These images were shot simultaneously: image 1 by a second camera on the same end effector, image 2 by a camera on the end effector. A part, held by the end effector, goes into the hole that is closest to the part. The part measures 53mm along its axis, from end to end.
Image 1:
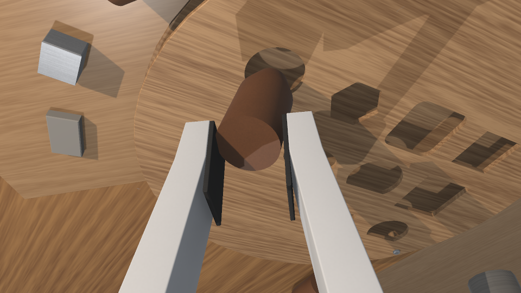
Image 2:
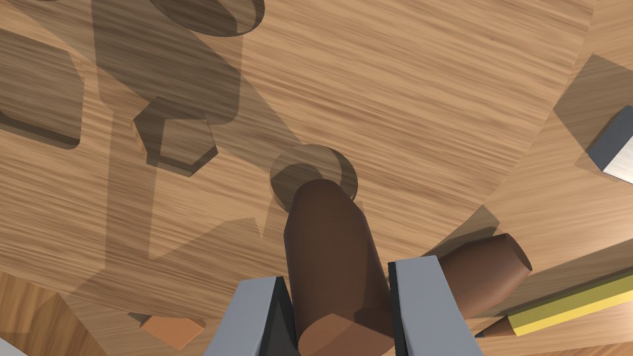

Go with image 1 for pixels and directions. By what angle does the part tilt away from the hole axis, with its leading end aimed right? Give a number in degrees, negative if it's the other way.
11

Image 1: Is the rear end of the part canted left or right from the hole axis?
left

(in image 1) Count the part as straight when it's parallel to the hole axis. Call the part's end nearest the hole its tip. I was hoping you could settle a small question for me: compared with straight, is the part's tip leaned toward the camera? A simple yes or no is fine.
No

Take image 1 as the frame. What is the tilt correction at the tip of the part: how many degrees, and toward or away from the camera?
11° toward the camera
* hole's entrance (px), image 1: [275, 74]
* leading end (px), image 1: [270, 83]
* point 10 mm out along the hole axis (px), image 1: [276, 86]
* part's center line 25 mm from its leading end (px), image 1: [261, 108]
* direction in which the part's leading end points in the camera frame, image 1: [0.19, -0.58, 0.79]
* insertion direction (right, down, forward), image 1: [-0.02, -0.71, 0.70]
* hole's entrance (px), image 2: [312, 184]
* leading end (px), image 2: [318, 198]
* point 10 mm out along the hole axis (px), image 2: [310, 200]
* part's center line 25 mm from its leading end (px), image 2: [331, 255]
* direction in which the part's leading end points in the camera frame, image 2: [-0.15, -0.63, 0.76]
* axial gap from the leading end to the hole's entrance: 8.4 mm
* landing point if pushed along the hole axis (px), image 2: [320, 184]
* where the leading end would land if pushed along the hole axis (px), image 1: [270, 73]
